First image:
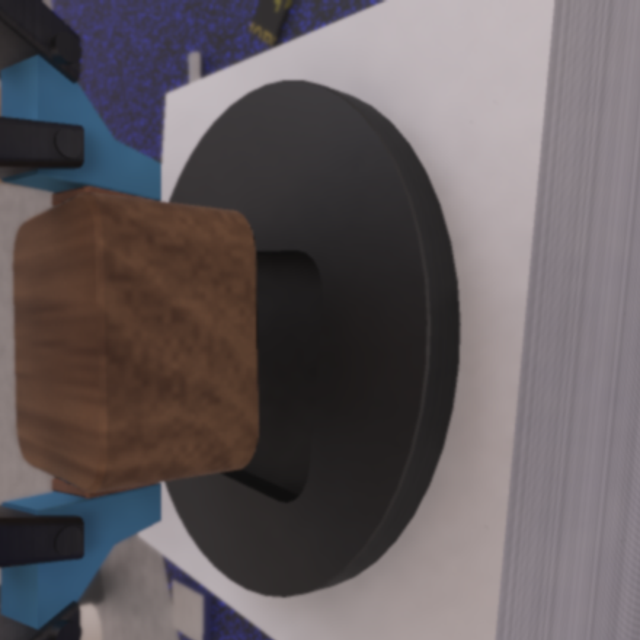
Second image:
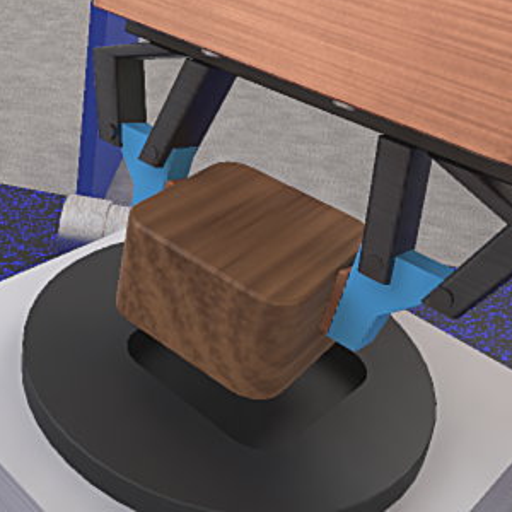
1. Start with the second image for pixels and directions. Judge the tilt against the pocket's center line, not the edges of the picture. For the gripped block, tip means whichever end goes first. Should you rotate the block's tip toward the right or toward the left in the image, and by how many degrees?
Toward the right, 2.2°

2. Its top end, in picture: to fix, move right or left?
left

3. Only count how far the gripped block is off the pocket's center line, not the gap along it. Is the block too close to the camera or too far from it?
Too far

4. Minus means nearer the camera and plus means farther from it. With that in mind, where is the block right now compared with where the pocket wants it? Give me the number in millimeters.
+2 mm

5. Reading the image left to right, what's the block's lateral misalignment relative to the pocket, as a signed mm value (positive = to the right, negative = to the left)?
-5 mm

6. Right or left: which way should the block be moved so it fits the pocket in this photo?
right

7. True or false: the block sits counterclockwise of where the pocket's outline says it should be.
True.

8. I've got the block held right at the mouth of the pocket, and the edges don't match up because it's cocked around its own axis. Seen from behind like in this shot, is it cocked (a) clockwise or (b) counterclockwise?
b

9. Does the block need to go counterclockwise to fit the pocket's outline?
No
